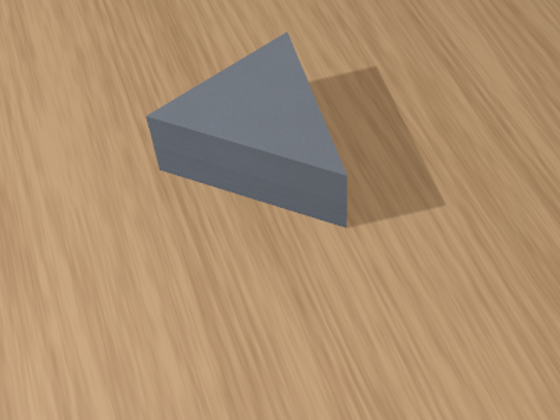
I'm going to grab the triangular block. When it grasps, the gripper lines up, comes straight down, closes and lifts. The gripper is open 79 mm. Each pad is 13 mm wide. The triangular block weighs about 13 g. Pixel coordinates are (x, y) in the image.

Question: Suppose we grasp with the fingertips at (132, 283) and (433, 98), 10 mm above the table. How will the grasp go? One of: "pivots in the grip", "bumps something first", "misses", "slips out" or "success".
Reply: success
